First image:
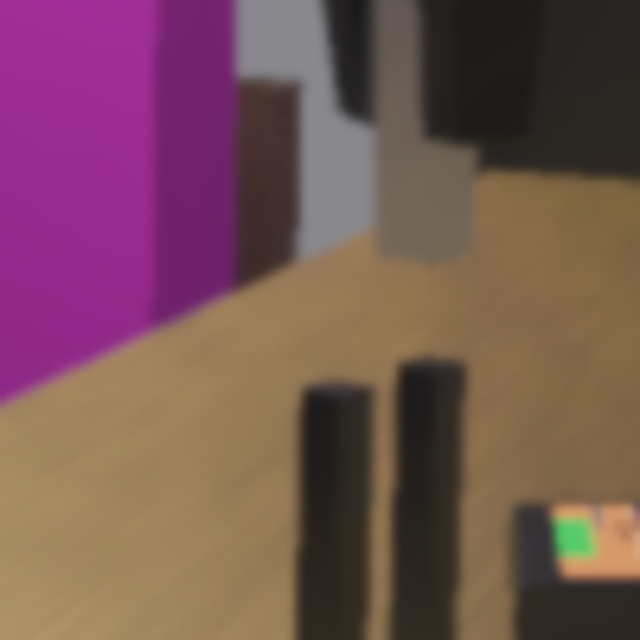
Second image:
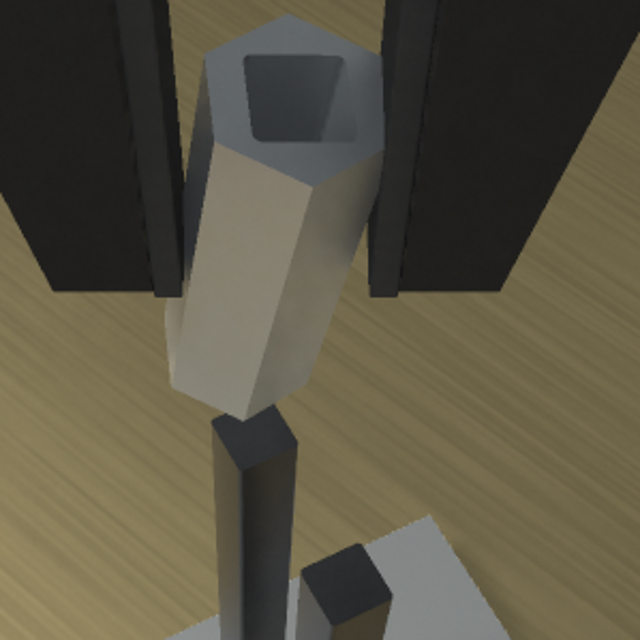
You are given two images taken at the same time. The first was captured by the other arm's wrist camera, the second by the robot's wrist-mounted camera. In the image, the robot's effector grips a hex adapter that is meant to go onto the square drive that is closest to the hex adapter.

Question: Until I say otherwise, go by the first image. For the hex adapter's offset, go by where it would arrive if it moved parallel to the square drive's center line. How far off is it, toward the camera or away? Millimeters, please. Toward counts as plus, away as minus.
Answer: -1 mm

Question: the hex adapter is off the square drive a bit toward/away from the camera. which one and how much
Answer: away, 1 mm

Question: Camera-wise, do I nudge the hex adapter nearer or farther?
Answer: nearer

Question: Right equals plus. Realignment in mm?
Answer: 1 mm

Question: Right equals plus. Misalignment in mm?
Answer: -1 mm

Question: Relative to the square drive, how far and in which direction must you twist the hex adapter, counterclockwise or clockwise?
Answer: Twist it 21° counterclockwise.

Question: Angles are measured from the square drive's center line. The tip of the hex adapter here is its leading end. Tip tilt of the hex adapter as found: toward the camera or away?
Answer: As found, the tip is tilted 9° away from the camera.
